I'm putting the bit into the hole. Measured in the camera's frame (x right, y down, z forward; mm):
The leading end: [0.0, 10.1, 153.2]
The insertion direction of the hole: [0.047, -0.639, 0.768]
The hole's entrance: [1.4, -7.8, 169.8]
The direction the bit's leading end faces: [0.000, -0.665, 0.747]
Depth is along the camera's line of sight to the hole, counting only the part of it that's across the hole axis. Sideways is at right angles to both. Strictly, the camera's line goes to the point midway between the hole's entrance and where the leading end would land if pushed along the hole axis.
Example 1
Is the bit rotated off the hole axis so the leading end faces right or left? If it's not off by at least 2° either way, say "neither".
Left
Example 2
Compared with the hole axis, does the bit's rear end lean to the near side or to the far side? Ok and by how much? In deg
2° to the far side
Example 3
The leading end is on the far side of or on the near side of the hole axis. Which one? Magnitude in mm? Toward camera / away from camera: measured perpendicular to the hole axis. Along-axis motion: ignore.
3.2 mm to the far side
